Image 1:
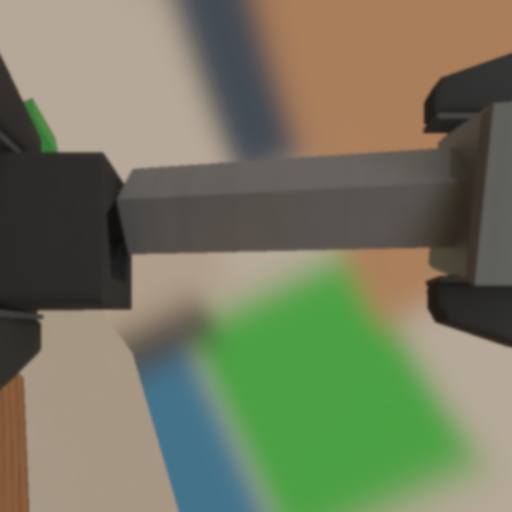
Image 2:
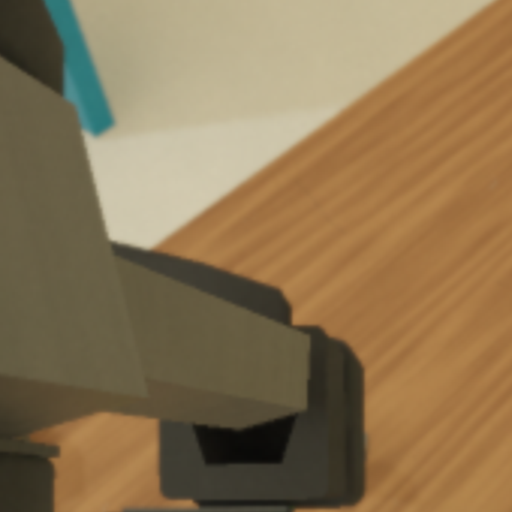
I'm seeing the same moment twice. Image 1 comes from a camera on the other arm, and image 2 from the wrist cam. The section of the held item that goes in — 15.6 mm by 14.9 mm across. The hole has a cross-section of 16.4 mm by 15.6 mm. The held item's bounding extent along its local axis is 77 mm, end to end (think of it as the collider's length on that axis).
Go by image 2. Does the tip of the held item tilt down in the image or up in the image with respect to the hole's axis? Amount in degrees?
up, 1 degree
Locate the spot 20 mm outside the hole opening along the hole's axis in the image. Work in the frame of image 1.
(232, 241)
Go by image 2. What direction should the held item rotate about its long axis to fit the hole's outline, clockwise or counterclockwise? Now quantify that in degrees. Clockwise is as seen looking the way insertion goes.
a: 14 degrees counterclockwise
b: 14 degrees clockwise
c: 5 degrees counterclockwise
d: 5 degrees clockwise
b
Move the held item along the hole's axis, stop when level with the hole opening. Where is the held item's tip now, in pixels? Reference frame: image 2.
(265, 373)
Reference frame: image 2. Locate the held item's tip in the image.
(263, 371)
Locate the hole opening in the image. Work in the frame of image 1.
(118, 241)
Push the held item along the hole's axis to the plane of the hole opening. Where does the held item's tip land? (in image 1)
(122, 216)
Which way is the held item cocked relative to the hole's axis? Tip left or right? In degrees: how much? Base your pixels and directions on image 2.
right, 12 degrees
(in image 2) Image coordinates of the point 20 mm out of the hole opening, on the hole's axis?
(203, 396)
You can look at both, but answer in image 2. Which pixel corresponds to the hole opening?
(243, 412)
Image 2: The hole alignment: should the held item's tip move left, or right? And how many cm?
left, 0.3 cm
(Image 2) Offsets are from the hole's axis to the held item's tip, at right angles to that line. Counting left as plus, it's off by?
-3 mm
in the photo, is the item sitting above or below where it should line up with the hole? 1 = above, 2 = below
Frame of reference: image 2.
1
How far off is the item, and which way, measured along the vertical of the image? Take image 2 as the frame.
5 mm toward the top
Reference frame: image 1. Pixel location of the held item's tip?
(131, 216)
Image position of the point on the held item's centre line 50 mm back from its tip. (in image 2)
(18, 304)
